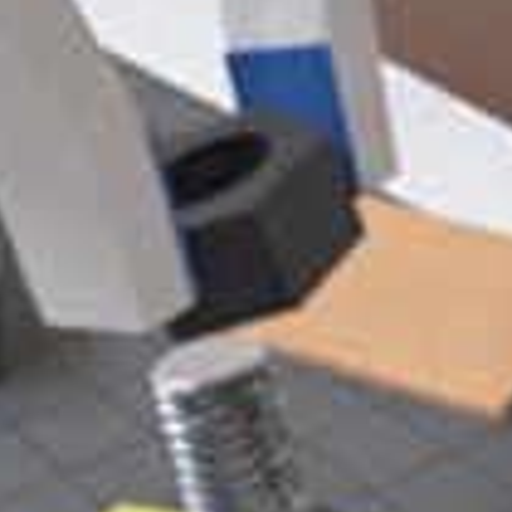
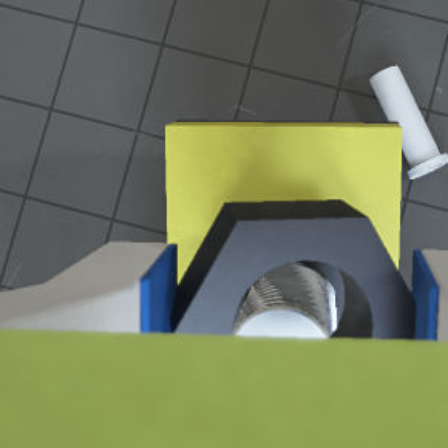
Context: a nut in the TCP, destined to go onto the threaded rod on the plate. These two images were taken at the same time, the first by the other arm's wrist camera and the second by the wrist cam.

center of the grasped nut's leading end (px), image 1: (250, 269)
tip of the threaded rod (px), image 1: (207, 358)
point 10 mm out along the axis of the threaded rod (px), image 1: (192, 299)
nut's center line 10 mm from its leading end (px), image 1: (224, 212)
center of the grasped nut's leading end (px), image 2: (283, 299)
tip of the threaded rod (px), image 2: (280, 358)
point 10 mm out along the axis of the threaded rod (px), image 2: (277, 377)
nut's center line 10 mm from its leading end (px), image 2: (294, 316)
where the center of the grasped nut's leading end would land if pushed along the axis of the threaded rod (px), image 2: (288, 276)
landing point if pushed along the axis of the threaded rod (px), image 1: (275, 368)
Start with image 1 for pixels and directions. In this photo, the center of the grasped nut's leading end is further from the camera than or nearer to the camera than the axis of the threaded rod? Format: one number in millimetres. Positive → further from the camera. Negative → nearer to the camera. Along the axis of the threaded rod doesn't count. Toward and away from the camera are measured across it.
-12
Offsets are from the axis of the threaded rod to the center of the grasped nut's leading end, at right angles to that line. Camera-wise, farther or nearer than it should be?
Nearer
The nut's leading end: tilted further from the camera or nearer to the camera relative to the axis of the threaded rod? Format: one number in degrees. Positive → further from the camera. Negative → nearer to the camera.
9
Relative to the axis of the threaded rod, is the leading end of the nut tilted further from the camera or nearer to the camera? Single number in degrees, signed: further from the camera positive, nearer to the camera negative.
9
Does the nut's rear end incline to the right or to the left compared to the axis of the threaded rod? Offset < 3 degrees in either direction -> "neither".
left
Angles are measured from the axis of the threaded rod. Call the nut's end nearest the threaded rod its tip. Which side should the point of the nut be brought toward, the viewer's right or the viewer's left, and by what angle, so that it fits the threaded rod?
The viewer's left, 10°
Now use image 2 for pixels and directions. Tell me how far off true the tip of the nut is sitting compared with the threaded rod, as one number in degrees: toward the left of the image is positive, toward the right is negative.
13°
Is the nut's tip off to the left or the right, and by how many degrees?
The left, 13°
